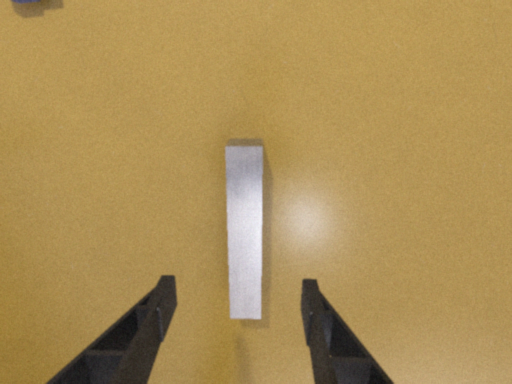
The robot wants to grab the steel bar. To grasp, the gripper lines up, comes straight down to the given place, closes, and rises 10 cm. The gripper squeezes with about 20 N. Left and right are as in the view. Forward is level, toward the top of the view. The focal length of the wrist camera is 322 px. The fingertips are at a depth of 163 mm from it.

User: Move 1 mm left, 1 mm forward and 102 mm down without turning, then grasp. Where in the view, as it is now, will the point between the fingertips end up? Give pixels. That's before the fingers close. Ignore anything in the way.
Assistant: (246, 211)

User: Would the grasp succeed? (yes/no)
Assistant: yes
